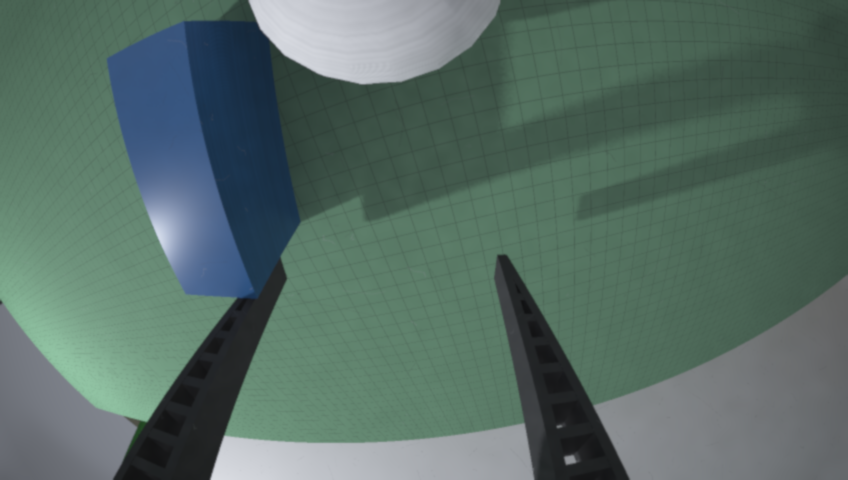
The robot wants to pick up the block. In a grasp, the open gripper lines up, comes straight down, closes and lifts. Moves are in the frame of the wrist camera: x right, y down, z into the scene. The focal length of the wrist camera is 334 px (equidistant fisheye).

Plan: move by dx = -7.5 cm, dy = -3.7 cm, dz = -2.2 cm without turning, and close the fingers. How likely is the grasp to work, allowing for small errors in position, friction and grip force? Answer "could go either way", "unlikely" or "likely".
likely

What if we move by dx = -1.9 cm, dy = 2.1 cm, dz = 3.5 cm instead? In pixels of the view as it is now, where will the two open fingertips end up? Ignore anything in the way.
[279, 300] and [440, 303]
